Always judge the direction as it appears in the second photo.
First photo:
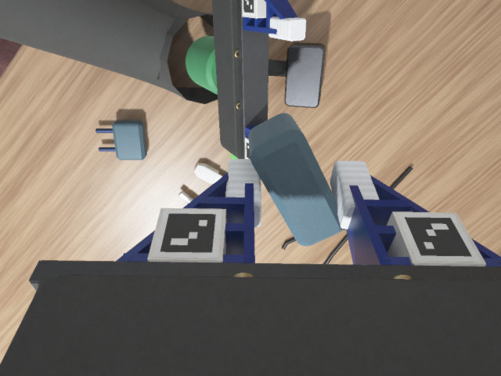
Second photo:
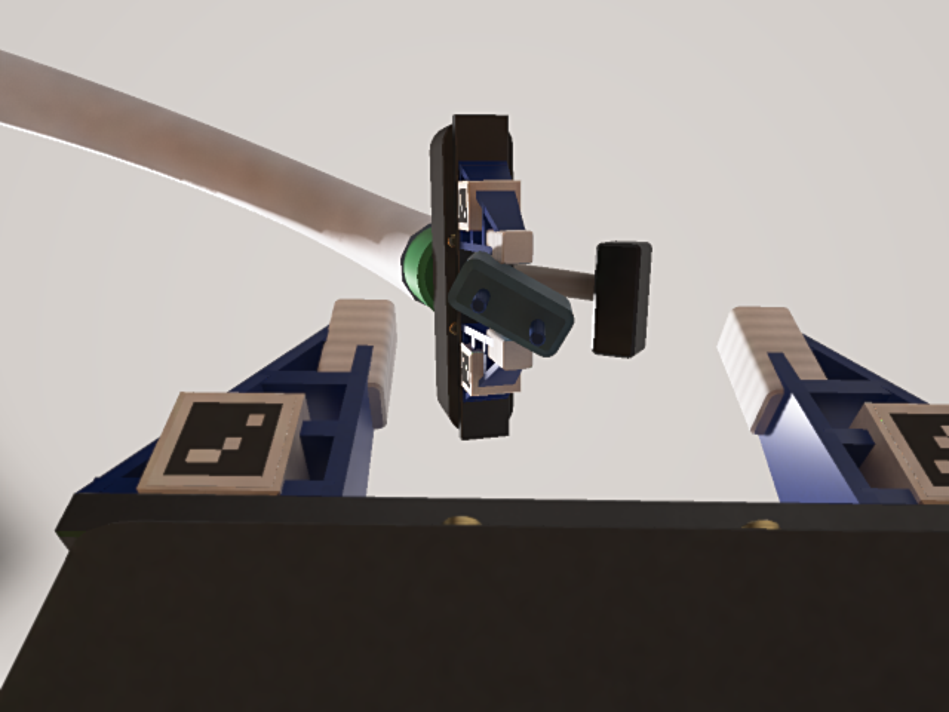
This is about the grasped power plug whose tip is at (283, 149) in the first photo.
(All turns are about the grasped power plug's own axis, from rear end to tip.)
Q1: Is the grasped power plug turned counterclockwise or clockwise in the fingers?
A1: clockwise

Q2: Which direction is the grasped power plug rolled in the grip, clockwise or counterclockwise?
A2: clockwise

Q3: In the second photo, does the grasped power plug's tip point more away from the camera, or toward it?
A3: toward
